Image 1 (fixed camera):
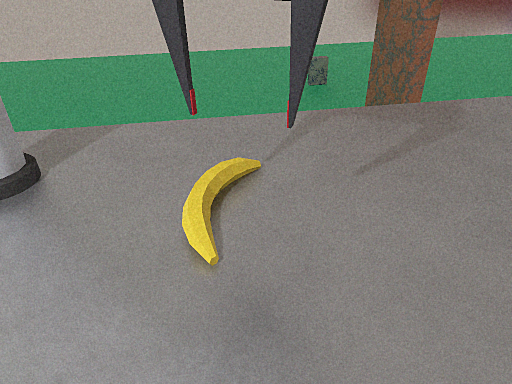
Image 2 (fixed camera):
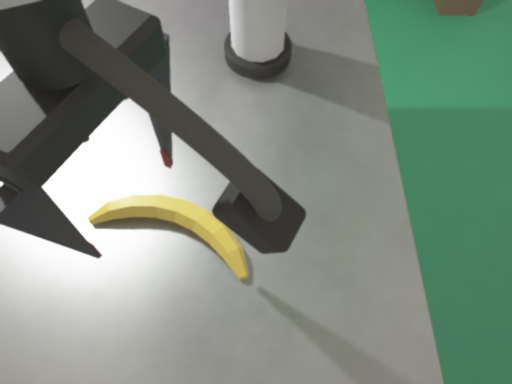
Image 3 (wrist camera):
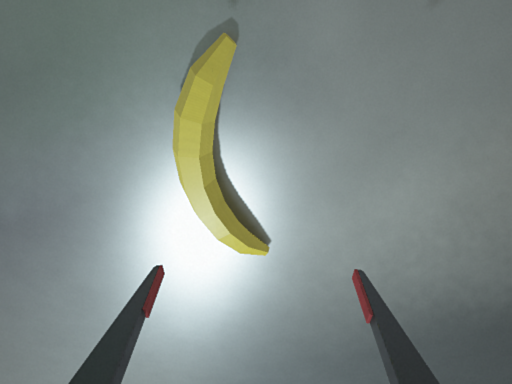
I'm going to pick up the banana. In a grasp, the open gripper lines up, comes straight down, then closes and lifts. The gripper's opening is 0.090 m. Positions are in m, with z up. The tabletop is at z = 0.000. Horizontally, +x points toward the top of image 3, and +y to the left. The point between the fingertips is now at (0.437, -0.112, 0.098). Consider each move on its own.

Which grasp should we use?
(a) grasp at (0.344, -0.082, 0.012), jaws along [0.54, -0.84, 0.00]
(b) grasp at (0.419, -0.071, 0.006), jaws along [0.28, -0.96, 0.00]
(b)

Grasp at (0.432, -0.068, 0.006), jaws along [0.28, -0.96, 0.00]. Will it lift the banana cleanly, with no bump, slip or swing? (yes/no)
yes

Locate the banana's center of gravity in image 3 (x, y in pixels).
(210, 178)

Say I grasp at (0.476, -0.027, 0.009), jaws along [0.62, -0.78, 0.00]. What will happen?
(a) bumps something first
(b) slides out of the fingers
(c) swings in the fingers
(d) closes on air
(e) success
a

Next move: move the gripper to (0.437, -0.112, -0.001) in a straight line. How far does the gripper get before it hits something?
About 0.076 m

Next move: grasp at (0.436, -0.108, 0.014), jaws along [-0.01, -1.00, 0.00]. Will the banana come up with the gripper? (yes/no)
no

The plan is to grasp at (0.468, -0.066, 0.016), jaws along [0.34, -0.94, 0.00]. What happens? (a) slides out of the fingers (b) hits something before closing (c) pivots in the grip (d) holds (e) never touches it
a

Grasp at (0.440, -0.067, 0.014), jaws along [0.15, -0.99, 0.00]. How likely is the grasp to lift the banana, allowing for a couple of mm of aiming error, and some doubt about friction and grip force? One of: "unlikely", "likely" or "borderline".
borderline

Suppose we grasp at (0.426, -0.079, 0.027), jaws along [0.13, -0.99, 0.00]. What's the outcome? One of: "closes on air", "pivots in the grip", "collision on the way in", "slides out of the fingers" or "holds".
closes on air

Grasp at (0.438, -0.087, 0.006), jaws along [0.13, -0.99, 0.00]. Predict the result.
It's held firmly, and lifts cleanly.

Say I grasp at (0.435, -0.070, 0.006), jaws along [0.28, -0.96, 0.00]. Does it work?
Yes

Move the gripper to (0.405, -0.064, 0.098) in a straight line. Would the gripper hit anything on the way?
No.

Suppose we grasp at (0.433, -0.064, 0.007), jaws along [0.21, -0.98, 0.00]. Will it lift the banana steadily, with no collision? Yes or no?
Yes
